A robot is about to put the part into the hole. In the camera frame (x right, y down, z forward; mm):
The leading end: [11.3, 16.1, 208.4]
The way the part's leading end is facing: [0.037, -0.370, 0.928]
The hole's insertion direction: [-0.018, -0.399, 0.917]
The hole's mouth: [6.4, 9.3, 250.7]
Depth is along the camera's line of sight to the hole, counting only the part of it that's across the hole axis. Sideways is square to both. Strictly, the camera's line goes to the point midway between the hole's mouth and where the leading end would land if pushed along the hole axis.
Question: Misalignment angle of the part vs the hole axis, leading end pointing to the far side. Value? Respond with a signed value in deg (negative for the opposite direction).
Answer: +2
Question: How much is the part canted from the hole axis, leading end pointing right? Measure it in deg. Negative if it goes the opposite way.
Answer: +3
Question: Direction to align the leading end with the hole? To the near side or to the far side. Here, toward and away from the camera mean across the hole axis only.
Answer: far side
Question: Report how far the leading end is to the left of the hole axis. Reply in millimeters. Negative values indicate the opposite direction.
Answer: -5
